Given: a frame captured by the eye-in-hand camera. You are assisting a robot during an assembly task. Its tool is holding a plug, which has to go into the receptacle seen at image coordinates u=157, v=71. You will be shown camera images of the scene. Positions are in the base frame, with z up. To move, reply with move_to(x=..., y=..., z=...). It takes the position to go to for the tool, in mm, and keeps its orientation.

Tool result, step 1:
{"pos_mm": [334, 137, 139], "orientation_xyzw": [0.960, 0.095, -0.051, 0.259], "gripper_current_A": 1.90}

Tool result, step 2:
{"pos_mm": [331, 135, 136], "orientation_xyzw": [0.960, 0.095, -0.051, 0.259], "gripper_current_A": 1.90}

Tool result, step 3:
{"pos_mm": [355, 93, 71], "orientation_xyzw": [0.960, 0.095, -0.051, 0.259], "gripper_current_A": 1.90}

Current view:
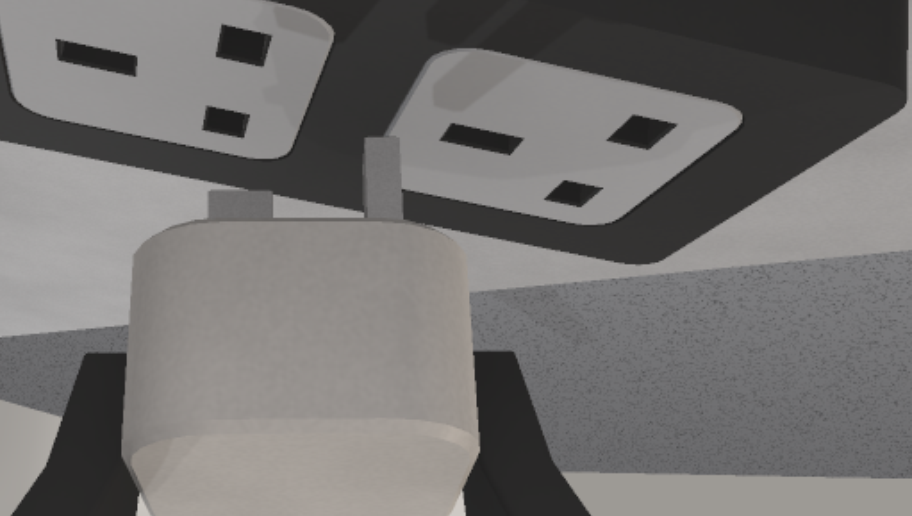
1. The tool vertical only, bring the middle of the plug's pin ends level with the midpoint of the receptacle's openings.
move_to(x=355, y=93, z=60)
